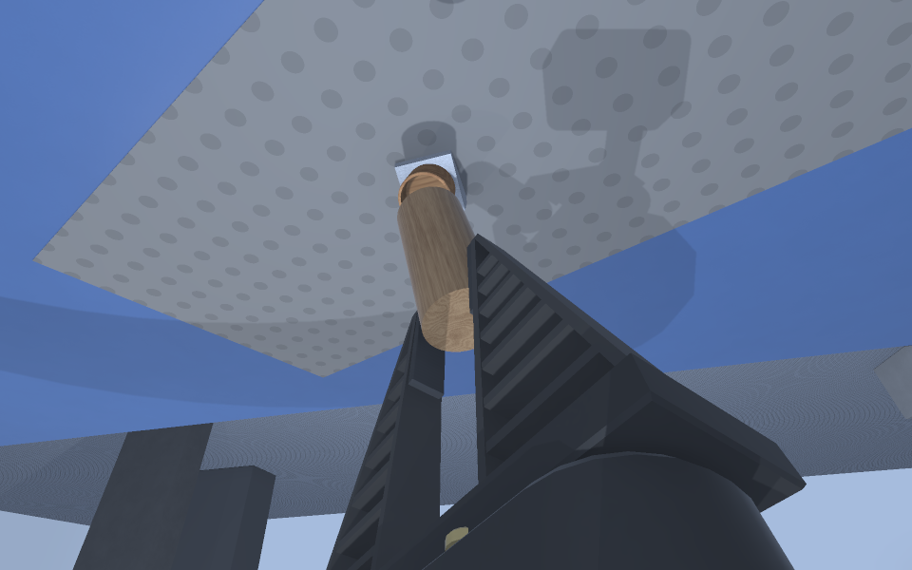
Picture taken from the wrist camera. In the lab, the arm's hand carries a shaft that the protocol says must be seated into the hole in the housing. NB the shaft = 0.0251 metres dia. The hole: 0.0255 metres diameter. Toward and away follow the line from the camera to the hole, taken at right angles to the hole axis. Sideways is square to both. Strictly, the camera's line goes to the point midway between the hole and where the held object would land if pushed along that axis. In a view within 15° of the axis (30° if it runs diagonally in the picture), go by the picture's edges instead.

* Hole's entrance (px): (424, 199)
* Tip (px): (430, 216)
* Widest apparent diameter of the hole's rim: 49 px
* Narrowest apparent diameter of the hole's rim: 46 px
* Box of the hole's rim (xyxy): [400, 175, 448, 222]
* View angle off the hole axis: 18 deg
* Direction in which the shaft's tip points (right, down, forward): [-0.22, -0.63, 0.74]
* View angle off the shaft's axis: 33 deg
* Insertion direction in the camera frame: [0.09, -0.44, 0.89]
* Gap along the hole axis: 63.4 mm
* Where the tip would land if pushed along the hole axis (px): (447, 178)
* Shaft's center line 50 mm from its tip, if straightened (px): (404, 271)

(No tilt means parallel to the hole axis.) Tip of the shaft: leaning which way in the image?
Left

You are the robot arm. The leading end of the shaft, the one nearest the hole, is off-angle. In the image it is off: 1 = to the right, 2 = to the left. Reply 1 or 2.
2

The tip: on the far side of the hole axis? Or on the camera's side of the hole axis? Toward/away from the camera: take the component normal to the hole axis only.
Camera's side

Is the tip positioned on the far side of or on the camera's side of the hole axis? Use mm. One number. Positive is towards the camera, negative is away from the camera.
15.5

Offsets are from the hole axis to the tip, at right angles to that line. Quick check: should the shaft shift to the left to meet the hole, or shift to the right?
It should shift to the left.

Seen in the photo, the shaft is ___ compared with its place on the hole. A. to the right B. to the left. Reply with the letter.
A

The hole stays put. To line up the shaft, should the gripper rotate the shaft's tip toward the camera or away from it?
Rotate the tip 4° away from the camera.

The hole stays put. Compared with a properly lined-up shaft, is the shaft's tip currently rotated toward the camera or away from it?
The tip is rotated 4° toward the camera.
